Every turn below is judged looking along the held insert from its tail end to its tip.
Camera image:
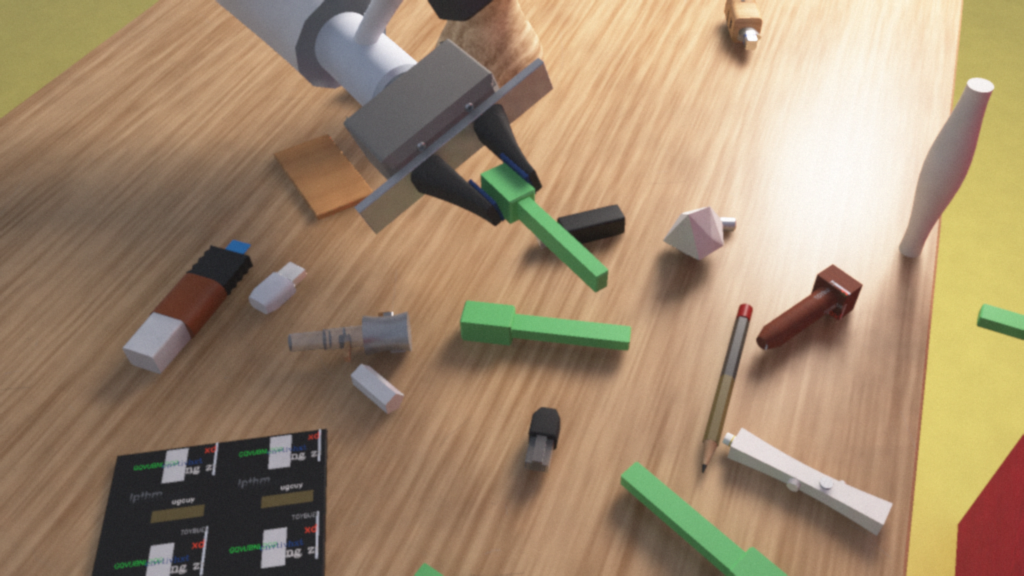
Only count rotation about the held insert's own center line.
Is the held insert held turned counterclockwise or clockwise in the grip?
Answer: Counterclockwise
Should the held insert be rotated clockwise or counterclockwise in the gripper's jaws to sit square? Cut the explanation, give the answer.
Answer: Clockwise
